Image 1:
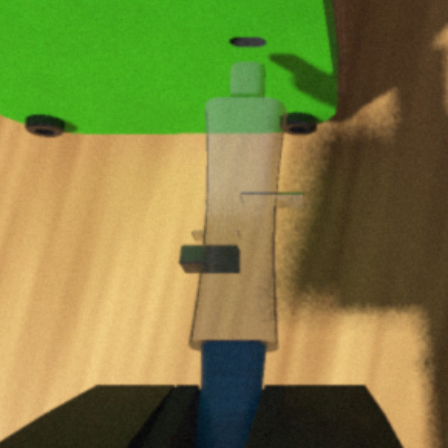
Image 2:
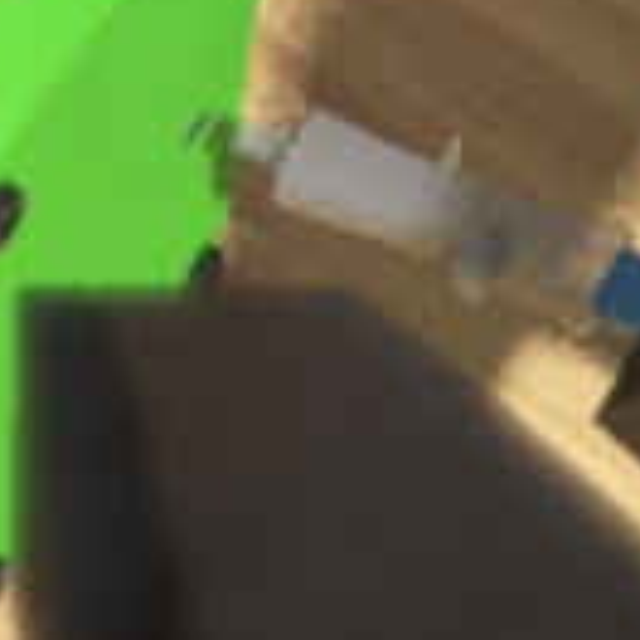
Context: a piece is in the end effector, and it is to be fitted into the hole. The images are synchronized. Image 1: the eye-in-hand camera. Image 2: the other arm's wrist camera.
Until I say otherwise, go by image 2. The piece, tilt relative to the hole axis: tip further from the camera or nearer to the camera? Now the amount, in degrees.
6.1 degrees further

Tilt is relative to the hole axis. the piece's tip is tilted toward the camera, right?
no

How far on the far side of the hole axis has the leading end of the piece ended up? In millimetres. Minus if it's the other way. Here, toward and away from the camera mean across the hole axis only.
-0.8

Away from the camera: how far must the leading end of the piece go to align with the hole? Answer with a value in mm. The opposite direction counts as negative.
0.8

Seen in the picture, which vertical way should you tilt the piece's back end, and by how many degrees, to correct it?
Down, 4.6°

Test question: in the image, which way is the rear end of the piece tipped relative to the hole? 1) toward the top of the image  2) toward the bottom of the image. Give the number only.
1
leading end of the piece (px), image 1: (248, 67)
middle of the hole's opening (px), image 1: (247, 42)
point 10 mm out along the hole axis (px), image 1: (244, 130)
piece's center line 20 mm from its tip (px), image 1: (239, 246)
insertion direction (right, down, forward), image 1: [0.00, -0.97, 0.22]
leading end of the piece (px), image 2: (240, 133)
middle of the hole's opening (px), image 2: (197, 127)
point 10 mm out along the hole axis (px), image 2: (312, 186)
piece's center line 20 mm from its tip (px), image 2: (483, 231)
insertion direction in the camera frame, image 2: [-0.82, -0.39, 0.40]
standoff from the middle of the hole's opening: 3.5 mm
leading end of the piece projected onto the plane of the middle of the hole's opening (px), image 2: (201, 113)
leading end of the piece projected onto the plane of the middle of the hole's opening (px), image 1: (249, 36)

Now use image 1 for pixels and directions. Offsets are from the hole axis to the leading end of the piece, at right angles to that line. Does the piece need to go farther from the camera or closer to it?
Farther from the camera, by 1.4 mm.

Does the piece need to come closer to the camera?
No.
